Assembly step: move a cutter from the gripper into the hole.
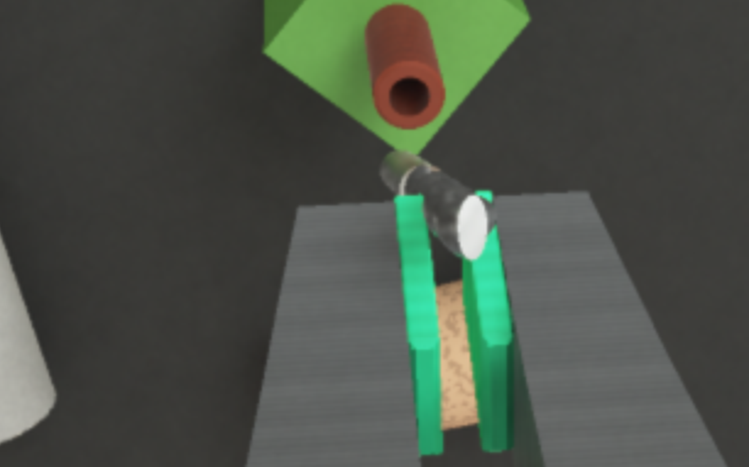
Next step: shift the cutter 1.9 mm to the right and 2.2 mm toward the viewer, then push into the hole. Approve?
No. Tilt the cutter's back end 3 degrees to the left and 17 degrees away from the viewer, pivoting on its leading end. Then make that move, and guide it straight in.
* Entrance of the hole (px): (409, 96)
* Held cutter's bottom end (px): (400, 169)
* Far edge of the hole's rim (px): (412, 116)
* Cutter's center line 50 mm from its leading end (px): (453, 212)
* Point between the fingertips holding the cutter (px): (443, 246)
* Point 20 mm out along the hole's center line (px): (425, 176)
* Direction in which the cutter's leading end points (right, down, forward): [-0.09, -0.05, 0.99]
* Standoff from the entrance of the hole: 11.7 mm
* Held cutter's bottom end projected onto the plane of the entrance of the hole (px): (392, 123)
